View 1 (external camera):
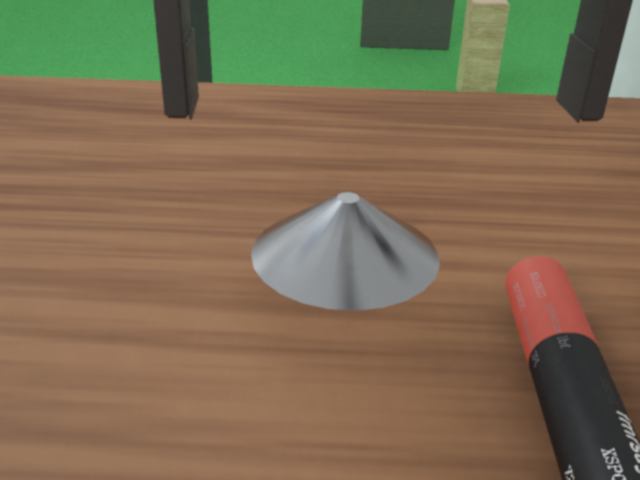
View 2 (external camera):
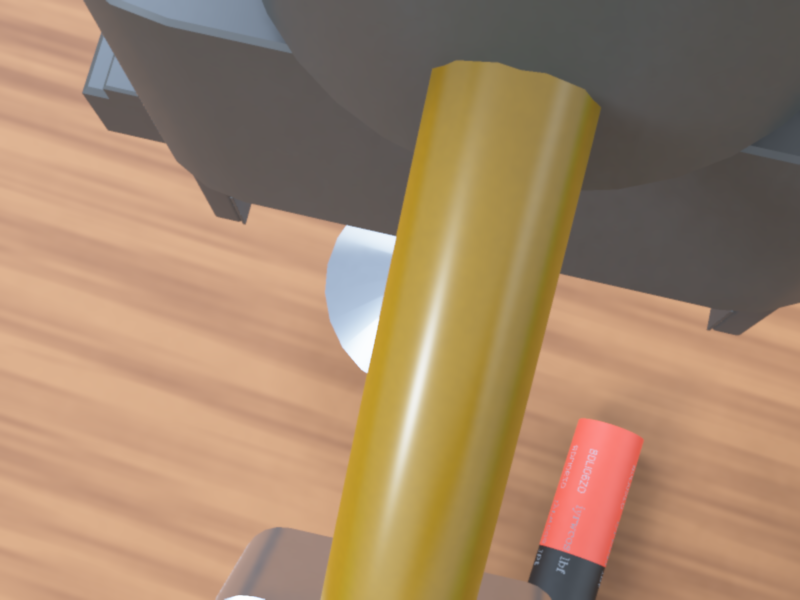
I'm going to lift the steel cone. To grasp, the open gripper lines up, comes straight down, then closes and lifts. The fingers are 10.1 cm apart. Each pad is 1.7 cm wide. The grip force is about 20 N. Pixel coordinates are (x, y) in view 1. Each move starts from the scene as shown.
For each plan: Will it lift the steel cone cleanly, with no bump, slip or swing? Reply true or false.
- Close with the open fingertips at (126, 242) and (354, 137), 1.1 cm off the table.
false
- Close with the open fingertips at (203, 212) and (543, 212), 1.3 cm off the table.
false
